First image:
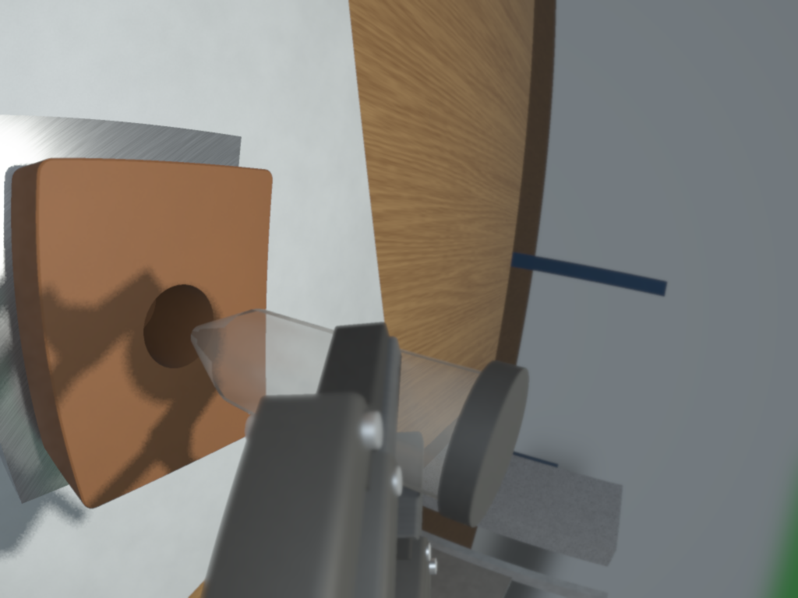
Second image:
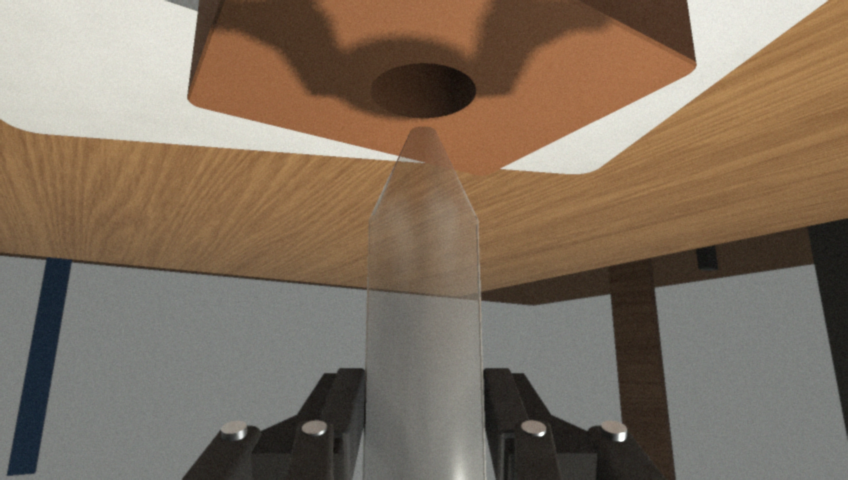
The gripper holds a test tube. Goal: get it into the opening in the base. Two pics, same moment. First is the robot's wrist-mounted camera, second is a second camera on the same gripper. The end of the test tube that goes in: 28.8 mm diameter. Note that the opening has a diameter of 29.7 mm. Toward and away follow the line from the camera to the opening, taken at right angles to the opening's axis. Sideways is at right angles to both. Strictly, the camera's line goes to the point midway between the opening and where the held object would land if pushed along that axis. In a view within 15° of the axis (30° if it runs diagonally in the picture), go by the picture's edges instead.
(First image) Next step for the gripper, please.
It's lined up and straight, so slide it straight in.
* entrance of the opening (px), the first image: (180, 327)
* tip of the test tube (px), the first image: (199, 335)
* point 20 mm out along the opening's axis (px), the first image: (214, 342)
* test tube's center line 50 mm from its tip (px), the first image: (315, 384)
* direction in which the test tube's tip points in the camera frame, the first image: [-0.86, -0.20, 0.47]
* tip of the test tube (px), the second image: (423, 132)
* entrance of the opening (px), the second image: (423, 93)
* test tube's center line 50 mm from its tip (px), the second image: (423, 314)
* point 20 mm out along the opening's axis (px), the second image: (423, 159)
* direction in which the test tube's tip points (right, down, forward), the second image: [0.00, -0.97, 0.25]
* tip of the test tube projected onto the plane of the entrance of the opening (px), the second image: (423, 93)
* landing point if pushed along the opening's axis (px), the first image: (180, 327)
